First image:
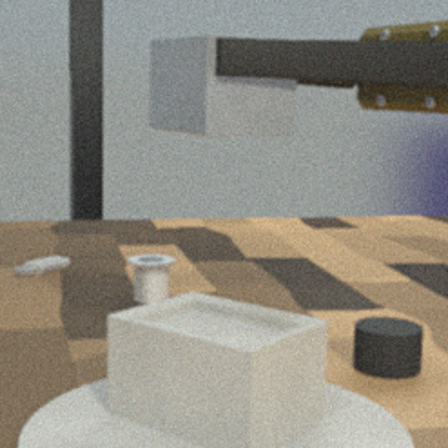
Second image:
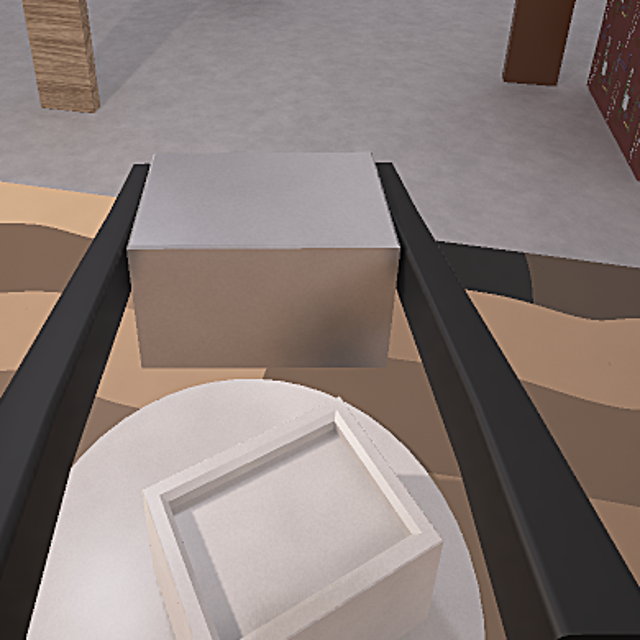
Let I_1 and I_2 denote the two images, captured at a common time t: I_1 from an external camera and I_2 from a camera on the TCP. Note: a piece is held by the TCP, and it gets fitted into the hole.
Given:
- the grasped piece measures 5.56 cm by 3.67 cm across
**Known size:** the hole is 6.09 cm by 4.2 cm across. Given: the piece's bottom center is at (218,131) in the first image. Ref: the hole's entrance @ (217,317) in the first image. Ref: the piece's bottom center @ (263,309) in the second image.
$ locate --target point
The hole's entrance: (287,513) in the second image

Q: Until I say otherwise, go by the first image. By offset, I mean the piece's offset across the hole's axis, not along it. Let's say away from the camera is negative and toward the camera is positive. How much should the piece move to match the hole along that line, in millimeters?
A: -8.1 mm
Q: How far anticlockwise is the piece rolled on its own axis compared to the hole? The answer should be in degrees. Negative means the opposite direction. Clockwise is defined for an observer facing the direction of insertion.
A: -27
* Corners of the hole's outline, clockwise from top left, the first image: (129,314), (193,296), (307,320), (247,343)
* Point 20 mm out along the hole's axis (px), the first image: (218,270)
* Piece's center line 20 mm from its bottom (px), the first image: (219,79)
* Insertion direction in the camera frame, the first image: [-0.02, 0.99, 0.15]
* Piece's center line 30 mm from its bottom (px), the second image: (263,213)
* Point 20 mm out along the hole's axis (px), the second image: (288,471)
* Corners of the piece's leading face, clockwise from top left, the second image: (165,262), (361,261), (383,367), (144,368)
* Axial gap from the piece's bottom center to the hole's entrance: 77.6 mm
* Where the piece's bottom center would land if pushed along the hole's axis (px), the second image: (265,498)
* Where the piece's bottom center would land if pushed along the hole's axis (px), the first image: (214,323)
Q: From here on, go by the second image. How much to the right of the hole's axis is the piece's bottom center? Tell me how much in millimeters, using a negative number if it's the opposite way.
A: -6.8
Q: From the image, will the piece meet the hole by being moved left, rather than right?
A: No
